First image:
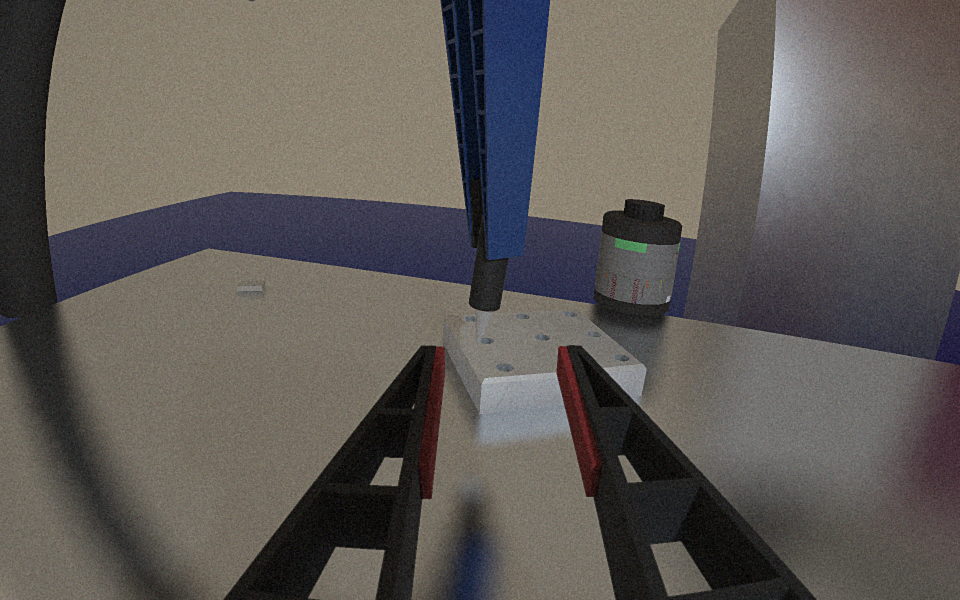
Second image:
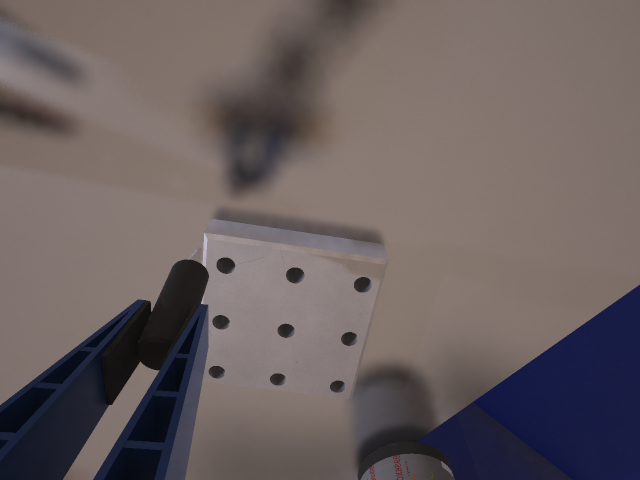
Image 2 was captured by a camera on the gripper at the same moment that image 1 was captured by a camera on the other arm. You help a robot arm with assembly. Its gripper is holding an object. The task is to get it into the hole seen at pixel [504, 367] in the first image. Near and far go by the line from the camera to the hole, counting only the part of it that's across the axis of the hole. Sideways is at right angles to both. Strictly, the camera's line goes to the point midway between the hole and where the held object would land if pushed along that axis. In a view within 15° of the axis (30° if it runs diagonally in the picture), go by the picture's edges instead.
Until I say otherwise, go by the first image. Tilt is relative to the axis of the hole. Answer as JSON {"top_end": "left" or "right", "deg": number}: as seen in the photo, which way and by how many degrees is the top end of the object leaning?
{"top_end": "right", "deg": 5}

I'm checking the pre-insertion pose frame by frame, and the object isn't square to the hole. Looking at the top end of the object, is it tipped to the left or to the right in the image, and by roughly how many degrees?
To the right, about 5°

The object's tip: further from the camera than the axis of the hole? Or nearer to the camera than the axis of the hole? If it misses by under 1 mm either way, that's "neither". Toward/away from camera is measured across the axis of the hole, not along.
Nearer

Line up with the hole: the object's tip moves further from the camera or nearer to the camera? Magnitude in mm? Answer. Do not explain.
Further, 13 mm

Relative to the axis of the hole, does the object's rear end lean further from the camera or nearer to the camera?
Further
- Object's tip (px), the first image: (478, 342)
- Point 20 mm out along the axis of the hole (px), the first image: (507, 329)
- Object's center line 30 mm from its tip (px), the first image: (488, 278)
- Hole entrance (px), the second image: (225, 265)
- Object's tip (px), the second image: (199, 249)
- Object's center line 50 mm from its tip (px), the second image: (166, 335)
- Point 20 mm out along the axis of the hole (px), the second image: (217, 288)
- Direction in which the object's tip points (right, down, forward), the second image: [-0.03, -0.53, 0.85]
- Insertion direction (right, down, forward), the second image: [-0.01, -0.43, 0.90]
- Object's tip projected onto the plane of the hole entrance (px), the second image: (209, 231)
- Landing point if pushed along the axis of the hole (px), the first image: (476, 377)

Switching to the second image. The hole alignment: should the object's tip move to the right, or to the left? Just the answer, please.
Right

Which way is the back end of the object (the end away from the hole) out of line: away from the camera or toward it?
Away from the camera

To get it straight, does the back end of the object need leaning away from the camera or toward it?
Toward the camera
